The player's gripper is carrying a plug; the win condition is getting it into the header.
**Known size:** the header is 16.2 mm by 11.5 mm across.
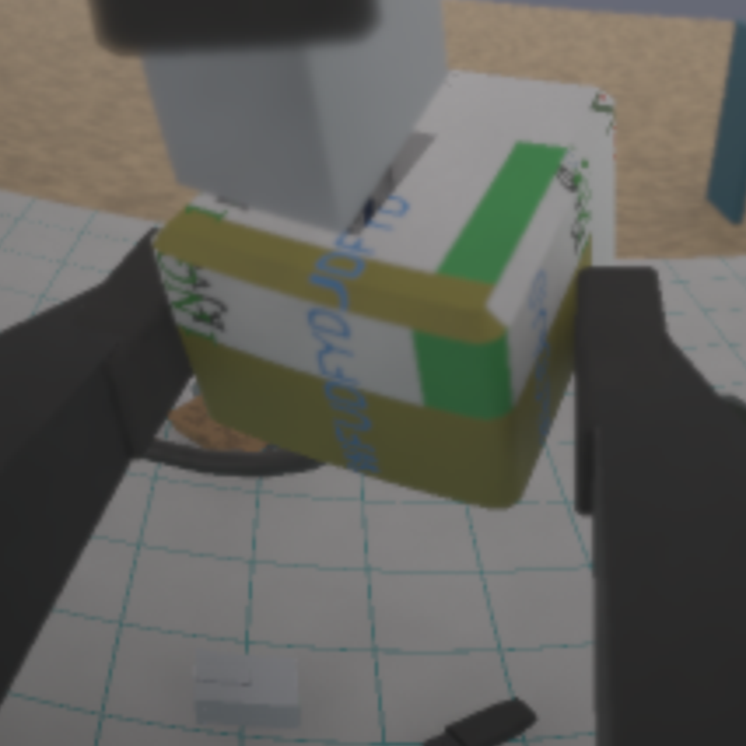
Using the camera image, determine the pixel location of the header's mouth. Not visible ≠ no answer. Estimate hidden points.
(341, 169)

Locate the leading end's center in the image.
(320, 132)

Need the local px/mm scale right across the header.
11.5

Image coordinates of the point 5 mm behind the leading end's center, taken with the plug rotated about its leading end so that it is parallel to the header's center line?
(310, 61)

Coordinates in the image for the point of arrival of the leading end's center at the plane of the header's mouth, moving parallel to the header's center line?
(352, 313)

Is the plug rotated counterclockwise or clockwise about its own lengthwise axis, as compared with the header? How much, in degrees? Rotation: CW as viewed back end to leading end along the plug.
Counterclockwise, 1 degree

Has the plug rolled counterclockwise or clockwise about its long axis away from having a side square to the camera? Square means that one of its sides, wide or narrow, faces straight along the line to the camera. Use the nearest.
Clockwise

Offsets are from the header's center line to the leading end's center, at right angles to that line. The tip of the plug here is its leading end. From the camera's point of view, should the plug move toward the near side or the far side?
Toward the far side.

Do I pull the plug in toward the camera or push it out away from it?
Push it out away from the camera, 18.8 mm.

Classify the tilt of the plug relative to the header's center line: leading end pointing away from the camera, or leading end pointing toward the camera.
Away

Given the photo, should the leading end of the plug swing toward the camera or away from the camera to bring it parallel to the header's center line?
Toward

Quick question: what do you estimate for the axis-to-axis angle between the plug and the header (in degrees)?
7 degrees
